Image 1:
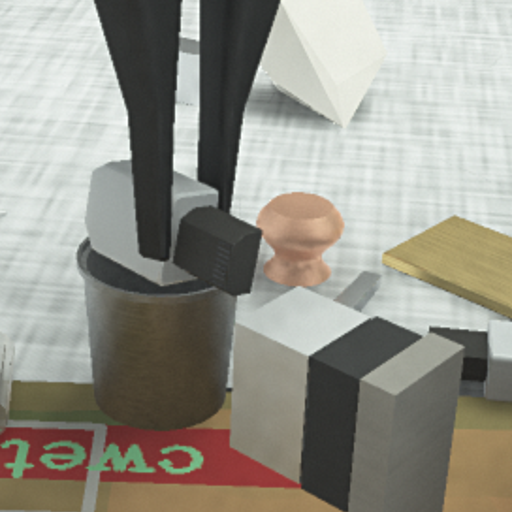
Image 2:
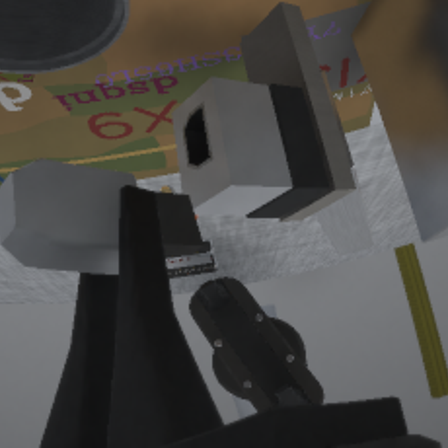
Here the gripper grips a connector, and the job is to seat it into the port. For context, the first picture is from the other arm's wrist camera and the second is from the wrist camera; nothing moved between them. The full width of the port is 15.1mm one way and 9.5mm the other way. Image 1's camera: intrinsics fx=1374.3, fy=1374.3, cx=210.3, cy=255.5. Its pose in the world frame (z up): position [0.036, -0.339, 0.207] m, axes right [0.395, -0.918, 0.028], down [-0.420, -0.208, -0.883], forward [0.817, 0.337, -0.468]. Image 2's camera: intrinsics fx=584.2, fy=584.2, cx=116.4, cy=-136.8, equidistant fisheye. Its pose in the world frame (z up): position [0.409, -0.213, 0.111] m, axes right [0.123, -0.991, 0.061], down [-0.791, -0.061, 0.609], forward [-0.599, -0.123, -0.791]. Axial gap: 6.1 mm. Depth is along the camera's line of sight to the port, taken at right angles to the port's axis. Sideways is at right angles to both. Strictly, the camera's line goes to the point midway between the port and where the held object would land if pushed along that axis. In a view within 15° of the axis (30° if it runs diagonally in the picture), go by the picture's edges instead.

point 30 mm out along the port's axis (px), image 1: x=160, y=326
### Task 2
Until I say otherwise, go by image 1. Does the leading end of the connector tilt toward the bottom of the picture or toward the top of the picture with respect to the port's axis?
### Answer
down
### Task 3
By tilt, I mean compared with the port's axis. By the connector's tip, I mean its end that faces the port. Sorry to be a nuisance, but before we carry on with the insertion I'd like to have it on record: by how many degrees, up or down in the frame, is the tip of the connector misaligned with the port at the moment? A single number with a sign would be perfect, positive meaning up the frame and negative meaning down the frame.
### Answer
-2°
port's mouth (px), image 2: x=196, y=139
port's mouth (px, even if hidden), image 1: x=262, y=376
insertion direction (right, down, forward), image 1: [0.75, 0.33, -0.58]
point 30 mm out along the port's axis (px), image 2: x=89, y=124
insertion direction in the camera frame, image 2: [0.90, 0.31, 0.30]
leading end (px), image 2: x=186, y=228
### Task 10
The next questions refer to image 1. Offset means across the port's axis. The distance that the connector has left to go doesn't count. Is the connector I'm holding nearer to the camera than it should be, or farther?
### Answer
It's nearer than it should be.
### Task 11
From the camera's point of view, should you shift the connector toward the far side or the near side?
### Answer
The far side
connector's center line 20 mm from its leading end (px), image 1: x=177, y=232
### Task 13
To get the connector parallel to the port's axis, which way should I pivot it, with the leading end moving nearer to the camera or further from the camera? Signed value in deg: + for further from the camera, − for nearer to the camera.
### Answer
3
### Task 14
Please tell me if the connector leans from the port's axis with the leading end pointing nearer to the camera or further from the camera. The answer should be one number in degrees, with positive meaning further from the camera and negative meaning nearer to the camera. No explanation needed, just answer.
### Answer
-3
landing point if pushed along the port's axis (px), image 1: x=265, y=274
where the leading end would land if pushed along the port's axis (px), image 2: x=208, y=229
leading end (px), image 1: x=243, y=264
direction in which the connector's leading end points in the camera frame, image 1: [0.70, 0.35, -0.62]
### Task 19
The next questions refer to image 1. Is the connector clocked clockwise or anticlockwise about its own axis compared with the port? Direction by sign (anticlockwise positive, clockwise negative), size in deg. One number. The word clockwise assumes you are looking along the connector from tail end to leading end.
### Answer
12
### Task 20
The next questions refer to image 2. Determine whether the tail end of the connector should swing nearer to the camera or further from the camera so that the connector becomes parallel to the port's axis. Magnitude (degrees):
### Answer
4° further
